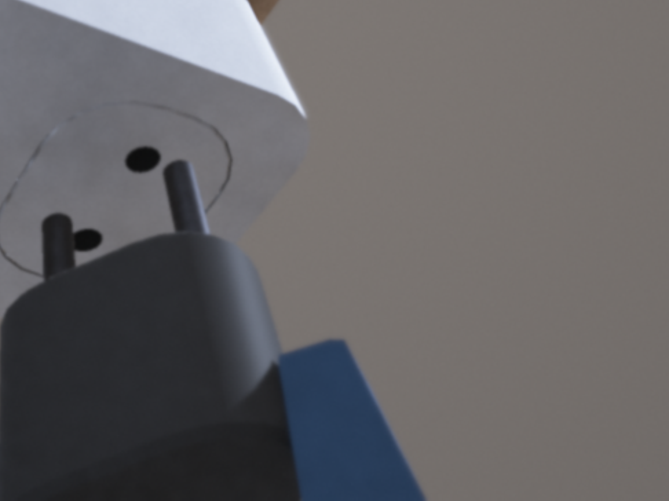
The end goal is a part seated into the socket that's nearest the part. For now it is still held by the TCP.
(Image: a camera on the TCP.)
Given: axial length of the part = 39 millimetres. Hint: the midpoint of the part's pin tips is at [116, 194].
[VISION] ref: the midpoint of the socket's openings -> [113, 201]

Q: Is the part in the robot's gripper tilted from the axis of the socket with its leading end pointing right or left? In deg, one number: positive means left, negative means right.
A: -1.3

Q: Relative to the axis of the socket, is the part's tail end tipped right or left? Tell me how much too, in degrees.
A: left, 1.3°

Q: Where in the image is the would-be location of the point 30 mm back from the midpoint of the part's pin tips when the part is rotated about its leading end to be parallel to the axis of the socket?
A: [152, 407]

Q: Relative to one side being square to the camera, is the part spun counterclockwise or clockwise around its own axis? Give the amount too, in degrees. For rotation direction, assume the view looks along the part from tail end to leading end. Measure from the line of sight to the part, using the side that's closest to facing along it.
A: counterclockwise, 20.7°

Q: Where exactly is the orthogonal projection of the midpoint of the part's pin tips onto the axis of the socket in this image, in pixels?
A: [120, 244]

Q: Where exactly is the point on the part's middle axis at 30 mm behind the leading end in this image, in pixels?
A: [147, 413]

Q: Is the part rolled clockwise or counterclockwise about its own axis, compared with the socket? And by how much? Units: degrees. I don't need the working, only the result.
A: clockwise, 35.0°

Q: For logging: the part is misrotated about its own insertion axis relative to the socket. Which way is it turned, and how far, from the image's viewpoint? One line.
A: clockwise 35.0 degrees

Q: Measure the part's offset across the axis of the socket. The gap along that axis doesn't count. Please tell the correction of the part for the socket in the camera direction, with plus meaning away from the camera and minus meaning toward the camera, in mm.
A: +10.6 mm

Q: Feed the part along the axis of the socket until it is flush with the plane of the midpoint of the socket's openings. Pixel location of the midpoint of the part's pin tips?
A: [109, 152]

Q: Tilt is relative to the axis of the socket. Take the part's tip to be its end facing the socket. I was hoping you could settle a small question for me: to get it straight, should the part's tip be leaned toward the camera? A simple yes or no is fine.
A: No

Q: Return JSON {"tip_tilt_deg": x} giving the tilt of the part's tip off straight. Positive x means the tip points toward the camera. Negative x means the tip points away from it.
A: {"tip_tilt_deg": 1.8}

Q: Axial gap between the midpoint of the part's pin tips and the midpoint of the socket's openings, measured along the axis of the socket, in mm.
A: 8.4 mm

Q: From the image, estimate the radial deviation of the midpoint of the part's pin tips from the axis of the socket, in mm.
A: 10.6 mm
